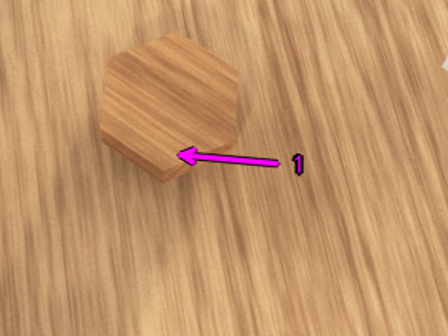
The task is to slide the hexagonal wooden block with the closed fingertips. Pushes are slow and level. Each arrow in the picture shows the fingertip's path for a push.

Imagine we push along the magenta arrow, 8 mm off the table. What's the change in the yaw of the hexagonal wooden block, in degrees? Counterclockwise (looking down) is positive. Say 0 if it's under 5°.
-26
